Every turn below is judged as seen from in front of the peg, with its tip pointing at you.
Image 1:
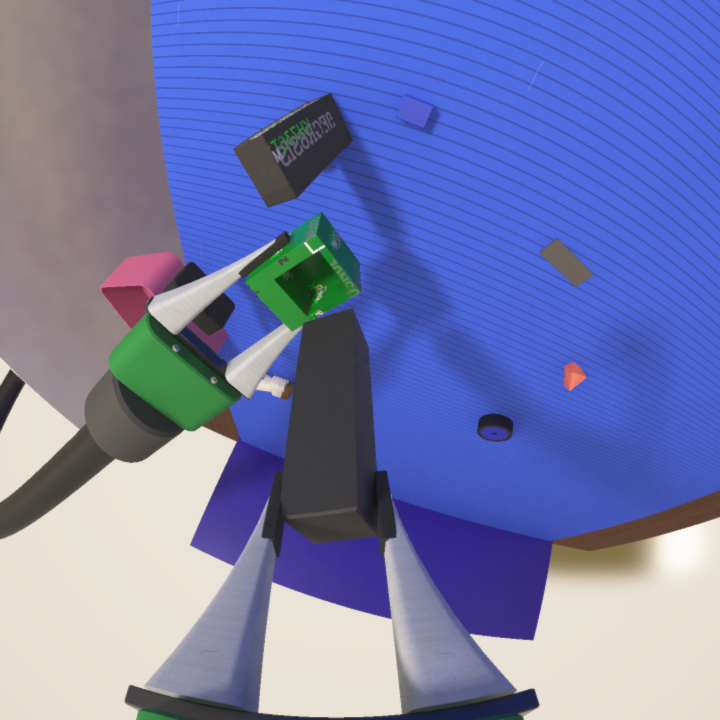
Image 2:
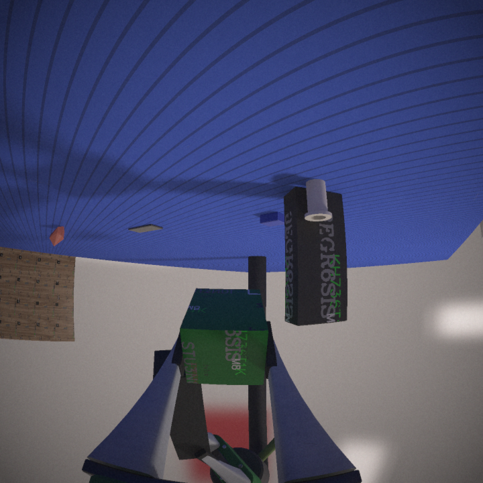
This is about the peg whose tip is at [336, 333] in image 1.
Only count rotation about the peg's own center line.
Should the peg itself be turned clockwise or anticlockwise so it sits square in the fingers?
anticlockwise

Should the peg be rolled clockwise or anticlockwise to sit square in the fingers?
anticlockwise
